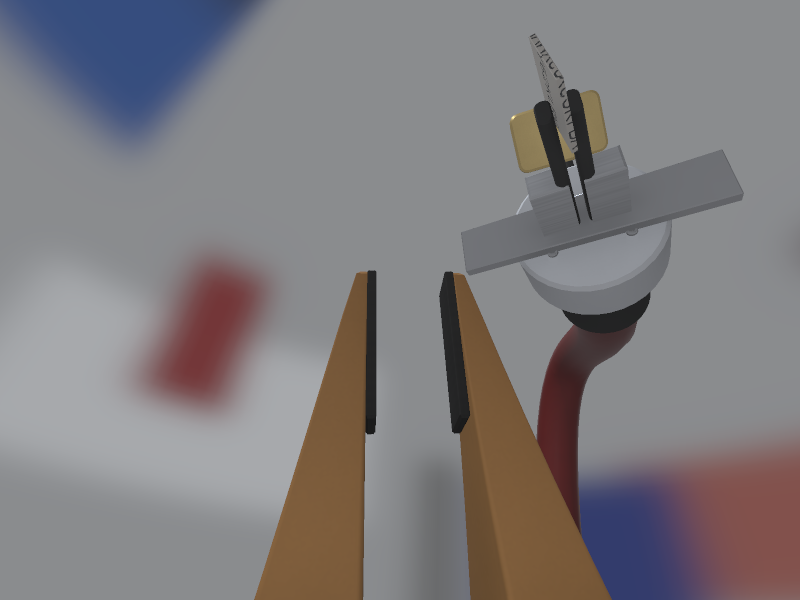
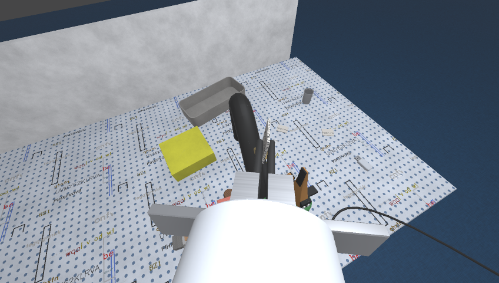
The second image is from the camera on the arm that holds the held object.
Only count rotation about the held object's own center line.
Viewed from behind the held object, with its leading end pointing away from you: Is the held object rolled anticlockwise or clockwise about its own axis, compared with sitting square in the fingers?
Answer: Clockwise
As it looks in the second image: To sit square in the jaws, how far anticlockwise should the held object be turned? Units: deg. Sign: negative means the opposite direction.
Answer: 9
